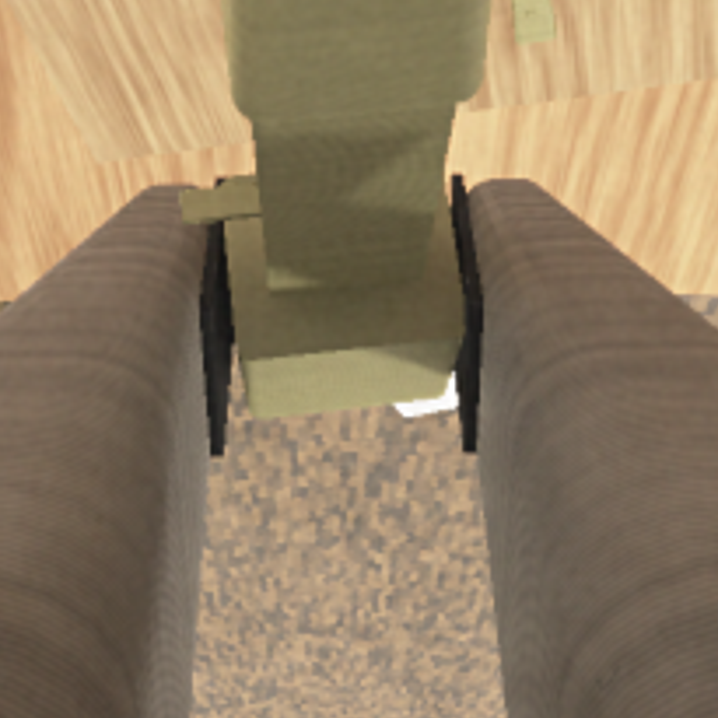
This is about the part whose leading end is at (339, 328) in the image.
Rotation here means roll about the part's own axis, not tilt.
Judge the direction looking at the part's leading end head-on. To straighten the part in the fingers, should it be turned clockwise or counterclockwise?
Counterclockwise

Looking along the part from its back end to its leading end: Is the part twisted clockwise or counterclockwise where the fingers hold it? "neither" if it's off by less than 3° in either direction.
Counterclockwise
